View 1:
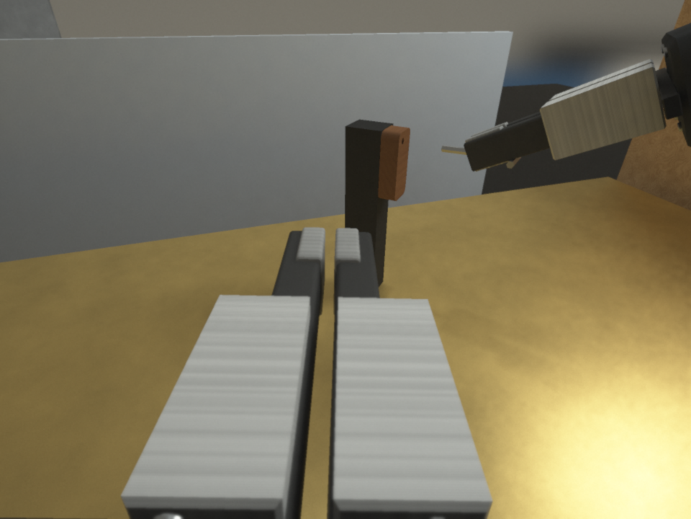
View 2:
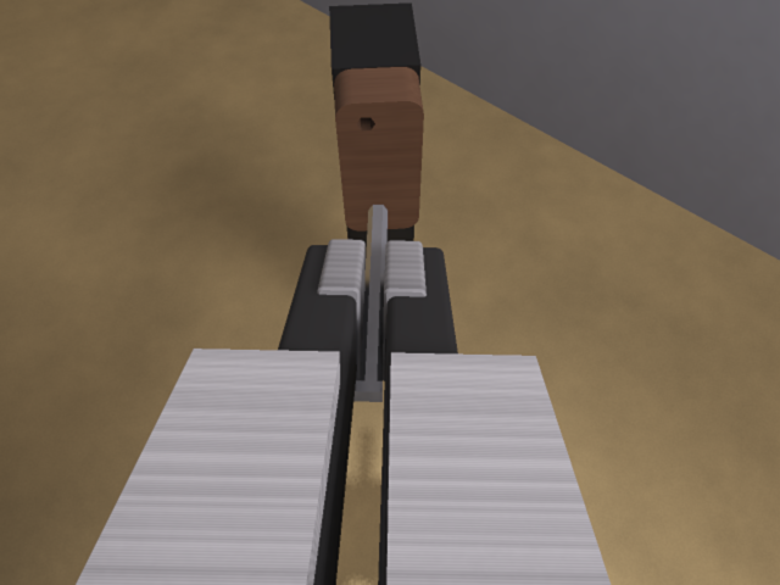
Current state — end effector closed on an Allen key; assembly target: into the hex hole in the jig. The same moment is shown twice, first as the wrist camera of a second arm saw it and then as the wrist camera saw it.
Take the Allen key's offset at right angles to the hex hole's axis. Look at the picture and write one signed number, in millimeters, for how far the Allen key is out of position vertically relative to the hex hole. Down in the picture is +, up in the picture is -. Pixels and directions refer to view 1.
+1.1 mm
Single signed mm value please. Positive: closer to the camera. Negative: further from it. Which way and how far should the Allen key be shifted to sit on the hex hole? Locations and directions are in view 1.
2.0
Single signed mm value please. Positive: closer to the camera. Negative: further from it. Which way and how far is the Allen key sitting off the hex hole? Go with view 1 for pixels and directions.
-2.0
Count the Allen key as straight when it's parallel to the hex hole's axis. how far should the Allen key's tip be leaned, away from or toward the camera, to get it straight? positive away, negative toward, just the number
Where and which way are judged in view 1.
-6°
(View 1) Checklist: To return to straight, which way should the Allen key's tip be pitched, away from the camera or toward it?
The tip should be pitched 6° toward the camera.
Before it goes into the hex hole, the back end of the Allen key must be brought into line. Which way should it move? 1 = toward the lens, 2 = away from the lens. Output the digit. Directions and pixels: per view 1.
2
